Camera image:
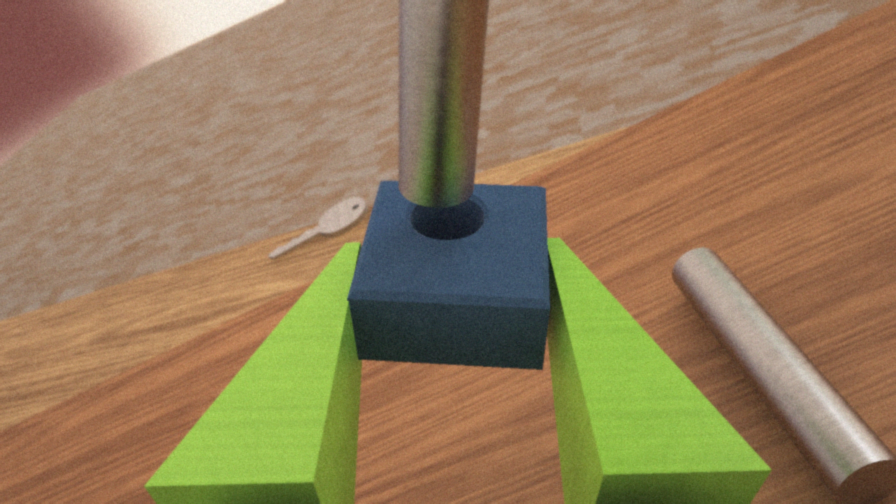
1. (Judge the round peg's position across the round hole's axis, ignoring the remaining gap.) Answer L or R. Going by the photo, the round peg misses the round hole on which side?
L
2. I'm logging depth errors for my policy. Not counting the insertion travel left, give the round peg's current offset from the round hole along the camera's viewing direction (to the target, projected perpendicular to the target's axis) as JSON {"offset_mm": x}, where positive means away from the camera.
{"offset_mm": -3.2}
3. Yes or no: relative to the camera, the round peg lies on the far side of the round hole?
No
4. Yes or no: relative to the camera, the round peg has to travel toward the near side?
No
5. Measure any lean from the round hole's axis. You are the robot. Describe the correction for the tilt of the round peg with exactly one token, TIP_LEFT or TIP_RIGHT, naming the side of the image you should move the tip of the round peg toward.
TIP_RIGHT
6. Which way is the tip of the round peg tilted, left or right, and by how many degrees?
Left, 4 degrees
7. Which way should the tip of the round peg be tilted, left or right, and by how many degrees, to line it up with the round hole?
Right, 4 degrees
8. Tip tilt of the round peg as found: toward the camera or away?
As found, the tip is tilted 2° toward the camera.
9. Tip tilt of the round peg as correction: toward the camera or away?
As correction, the tip should be tilted 2° away from the camera.
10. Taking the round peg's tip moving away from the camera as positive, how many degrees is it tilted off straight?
-2°
